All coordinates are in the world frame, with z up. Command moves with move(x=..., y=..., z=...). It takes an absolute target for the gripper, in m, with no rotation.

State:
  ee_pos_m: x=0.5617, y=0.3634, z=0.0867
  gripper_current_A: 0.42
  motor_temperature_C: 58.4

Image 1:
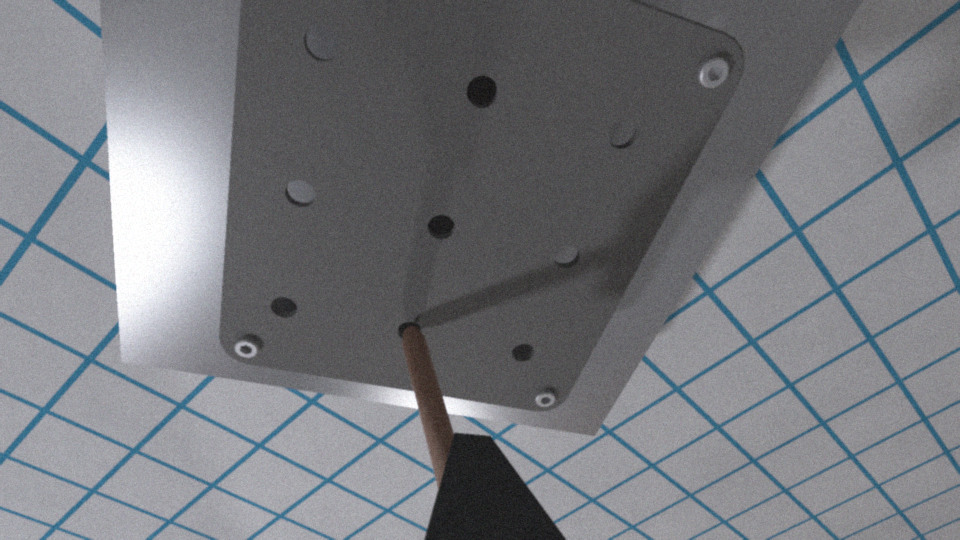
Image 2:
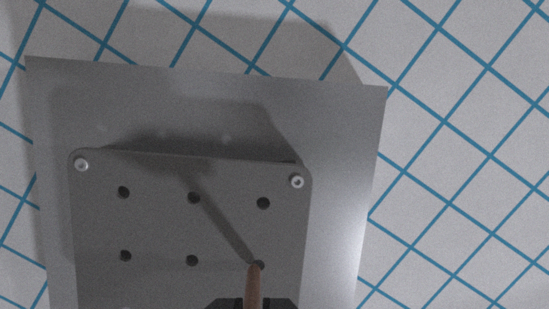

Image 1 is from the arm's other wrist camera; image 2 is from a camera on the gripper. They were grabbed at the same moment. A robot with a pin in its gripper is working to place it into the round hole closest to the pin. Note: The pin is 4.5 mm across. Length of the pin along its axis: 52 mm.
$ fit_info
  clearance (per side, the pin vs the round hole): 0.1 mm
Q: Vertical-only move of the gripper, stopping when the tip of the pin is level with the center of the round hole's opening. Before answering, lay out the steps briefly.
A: Now at x=0.5617, y=0.3634, z=0.0867
Move by x=0.0000, y=0.0000, z=-0.0018
x: 0.5617 + 0.0000 = 0.5617
y: 0.3634 + 0.0000 = 0.3634
z: 0.0867 - 0.0018 = 0.0849
Answer: move(x=0.5617, y=0.3634, z=0.0849)
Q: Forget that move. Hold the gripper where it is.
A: move(x=0.5617, y=0.3634, z=0.0867)
